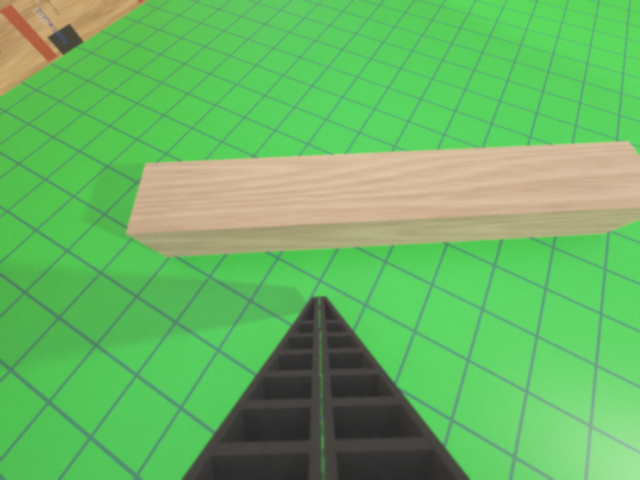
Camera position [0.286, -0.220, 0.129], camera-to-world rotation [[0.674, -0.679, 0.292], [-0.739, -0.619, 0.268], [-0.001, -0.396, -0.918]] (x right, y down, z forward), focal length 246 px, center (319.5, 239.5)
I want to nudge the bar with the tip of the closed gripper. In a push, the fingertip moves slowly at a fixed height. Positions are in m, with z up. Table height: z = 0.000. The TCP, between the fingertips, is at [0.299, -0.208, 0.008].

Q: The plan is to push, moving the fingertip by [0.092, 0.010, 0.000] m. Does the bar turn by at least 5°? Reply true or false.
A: false
